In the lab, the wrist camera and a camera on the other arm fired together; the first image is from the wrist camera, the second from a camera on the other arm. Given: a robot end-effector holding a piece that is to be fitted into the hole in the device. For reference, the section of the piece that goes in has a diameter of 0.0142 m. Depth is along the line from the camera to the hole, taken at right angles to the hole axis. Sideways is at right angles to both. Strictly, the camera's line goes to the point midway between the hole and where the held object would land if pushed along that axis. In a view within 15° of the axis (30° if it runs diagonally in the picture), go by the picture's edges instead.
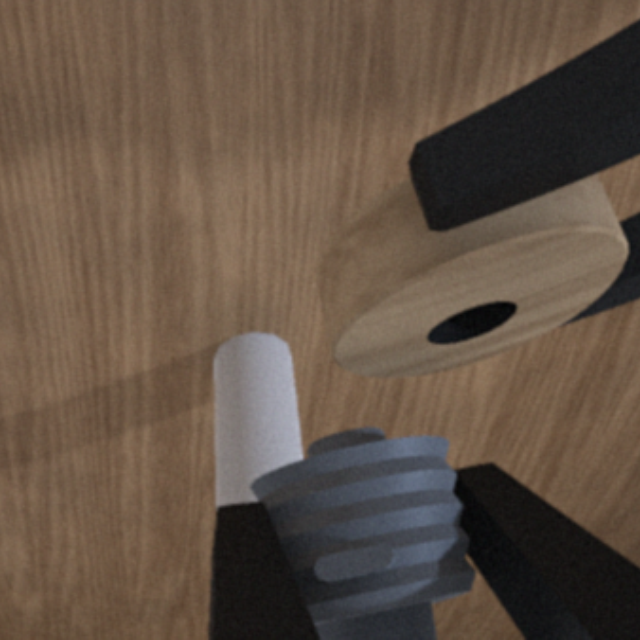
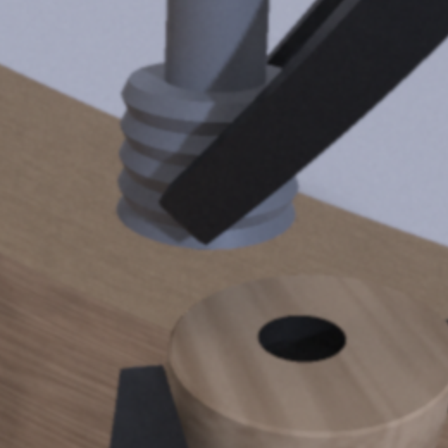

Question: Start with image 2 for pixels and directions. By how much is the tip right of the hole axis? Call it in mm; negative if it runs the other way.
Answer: -20.9

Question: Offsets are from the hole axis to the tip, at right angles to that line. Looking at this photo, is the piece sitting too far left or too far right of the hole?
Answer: It's sitting too far left.

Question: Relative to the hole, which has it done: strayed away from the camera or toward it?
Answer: away
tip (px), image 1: [345, 439]
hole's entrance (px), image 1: [472, 323]
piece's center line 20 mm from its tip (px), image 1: [362, 544]
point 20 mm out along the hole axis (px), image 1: [502, 432]
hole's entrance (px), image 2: [302, 337]
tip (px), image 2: [203, 235]
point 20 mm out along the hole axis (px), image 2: [316, 241]
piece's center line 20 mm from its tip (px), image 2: [211, 143]
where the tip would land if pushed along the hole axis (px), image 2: [200, 279]
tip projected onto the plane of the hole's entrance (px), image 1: [335, 387]
